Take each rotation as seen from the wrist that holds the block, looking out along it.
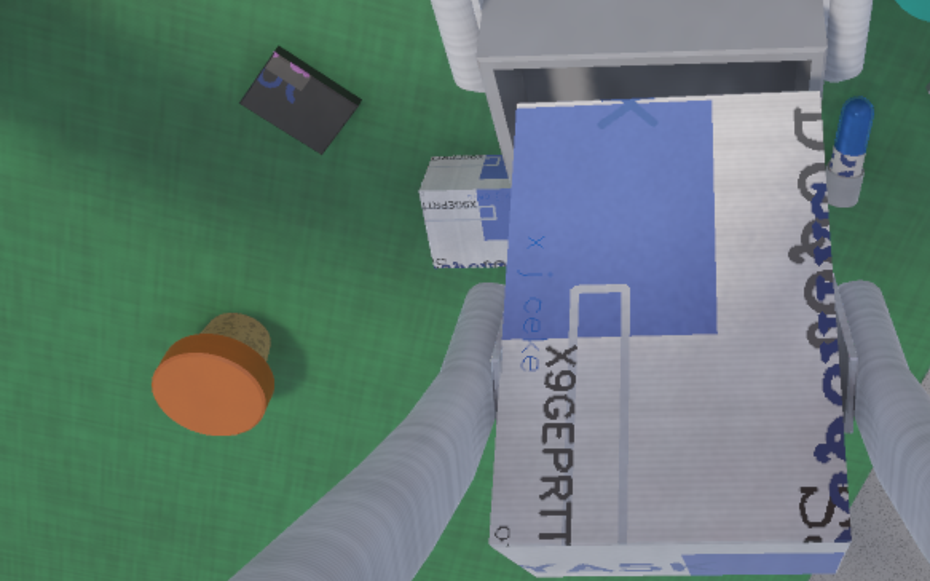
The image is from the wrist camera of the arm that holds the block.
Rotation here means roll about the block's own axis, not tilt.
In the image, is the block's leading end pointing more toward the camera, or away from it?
away
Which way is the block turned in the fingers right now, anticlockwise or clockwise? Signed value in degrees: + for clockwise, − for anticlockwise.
-4.0
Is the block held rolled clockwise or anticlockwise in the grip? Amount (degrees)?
anticlockwise, 4.0°
